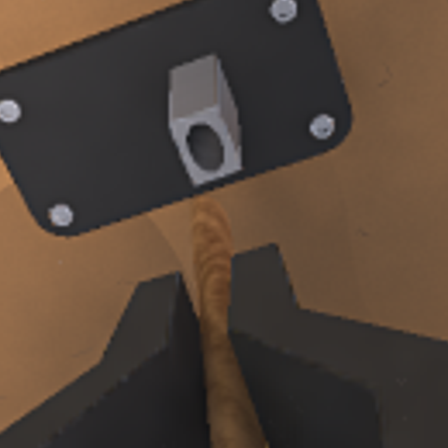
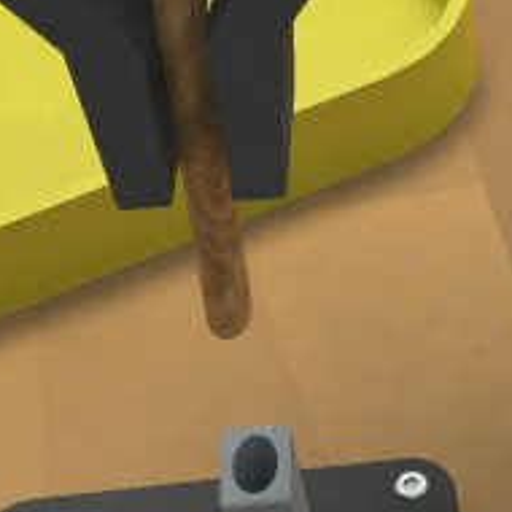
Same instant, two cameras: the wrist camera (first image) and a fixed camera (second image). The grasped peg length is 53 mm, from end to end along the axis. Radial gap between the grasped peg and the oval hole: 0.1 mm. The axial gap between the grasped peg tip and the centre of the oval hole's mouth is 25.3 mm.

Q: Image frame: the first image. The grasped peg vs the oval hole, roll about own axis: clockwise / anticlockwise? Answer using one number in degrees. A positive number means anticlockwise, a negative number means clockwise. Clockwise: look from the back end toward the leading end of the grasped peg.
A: -2

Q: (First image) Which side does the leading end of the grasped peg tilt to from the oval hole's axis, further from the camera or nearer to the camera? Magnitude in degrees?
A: further, 1°

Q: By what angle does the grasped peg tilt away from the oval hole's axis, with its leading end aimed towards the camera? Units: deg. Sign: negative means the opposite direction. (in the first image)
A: -1

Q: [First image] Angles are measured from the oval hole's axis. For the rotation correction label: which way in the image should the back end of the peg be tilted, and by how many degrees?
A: Left, 3°

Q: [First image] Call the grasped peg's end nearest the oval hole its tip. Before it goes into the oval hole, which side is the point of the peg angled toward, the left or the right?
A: It's angled toward the left.

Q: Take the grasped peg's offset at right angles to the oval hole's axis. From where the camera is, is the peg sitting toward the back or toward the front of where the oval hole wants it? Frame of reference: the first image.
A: front

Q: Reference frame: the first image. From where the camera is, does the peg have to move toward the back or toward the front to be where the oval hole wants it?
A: back

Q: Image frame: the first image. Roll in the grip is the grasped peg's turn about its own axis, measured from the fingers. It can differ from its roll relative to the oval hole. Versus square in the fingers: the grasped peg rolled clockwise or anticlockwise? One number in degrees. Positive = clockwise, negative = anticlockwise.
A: 0

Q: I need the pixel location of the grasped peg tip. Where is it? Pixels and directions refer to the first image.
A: [209, 223]

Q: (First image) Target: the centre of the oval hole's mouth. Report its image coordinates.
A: [205, 147]

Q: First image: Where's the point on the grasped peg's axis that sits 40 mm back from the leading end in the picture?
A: [235, 420]

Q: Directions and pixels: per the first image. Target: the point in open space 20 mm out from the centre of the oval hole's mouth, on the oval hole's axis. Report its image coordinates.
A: [207, 215]

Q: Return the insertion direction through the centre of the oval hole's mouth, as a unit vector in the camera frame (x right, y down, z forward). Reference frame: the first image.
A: [0.01, -0.58, 0.81]

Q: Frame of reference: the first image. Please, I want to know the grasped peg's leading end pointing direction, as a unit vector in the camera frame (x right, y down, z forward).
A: [-0.04, -0.56, 0.83]

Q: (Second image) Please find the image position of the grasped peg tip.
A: [229, 310]

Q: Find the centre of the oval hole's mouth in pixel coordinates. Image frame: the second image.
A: [255, 464]

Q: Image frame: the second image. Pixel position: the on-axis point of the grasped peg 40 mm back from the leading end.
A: [185, 36]

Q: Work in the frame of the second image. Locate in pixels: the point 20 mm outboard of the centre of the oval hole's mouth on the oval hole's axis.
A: [228, 354]

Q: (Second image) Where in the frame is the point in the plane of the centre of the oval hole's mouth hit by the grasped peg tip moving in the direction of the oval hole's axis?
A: [262, 451]

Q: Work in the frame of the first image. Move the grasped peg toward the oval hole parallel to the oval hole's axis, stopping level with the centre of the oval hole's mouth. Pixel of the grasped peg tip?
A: [207, 136]

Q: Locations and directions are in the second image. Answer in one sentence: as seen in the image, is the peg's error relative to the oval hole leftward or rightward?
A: Its error is rightward.

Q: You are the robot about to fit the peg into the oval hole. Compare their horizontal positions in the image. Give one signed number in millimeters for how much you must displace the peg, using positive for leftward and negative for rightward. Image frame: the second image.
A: +1.2 mm
